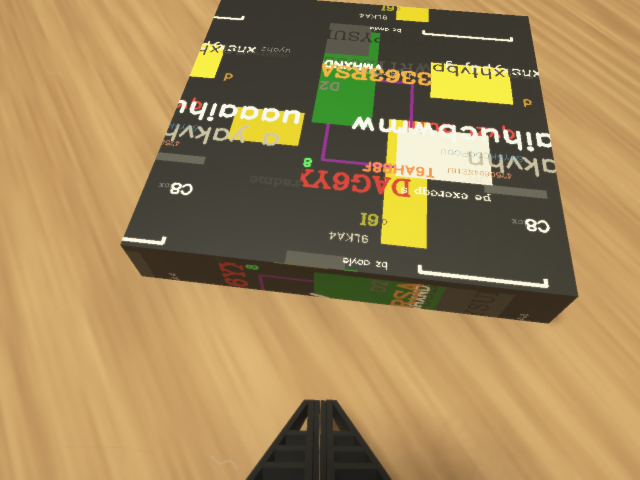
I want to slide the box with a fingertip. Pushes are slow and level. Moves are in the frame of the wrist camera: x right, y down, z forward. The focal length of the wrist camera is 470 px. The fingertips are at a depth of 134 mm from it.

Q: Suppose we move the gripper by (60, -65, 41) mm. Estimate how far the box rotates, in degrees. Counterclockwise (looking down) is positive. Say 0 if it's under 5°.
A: 22

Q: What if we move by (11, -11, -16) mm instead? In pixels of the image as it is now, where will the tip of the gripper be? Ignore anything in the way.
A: (362, 384)
